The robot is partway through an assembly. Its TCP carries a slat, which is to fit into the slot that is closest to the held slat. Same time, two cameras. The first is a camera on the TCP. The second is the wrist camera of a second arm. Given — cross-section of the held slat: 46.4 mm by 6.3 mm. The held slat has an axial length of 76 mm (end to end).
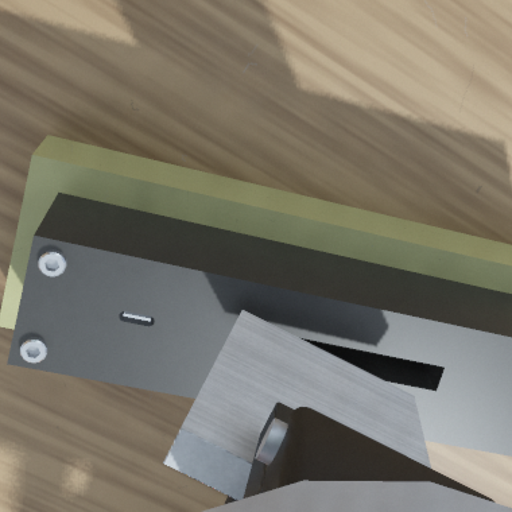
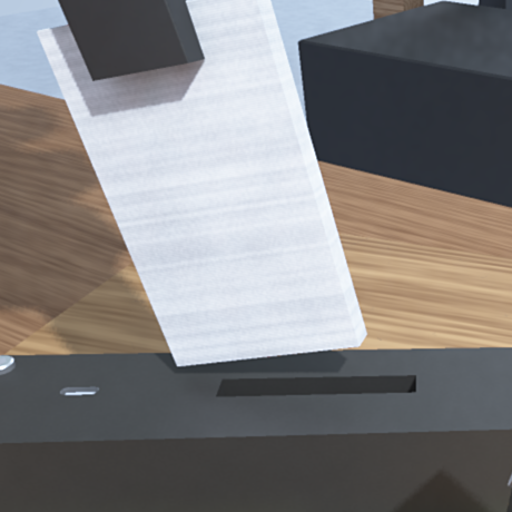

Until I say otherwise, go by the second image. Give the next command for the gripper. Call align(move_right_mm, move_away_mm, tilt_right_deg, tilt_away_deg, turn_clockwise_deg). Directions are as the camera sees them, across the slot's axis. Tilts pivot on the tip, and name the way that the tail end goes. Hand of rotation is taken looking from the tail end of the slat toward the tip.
align(9.7, -4.4, 9, -11, -11)
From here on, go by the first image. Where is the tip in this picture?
[322, 363]
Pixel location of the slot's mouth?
[354, 362]
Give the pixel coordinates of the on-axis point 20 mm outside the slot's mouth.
[368, 404]
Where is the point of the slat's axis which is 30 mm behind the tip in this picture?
[318, 407]
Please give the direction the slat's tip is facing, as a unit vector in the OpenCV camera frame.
[0.03, -0.09, 1.00]
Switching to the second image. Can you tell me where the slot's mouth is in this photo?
[318, 385]
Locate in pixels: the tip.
[271, 351]
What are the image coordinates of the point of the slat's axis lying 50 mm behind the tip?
[197, 141]
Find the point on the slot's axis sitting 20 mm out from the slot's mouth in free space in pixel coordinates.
[310, 316]
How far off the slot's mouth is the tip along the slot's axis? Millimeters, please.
9 mm
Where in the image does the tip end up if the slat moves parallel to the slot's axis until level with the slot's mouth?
[276, 381]
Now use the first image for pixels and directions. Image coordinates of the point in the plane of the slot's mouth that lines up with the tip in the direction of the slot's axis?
[318, 346]
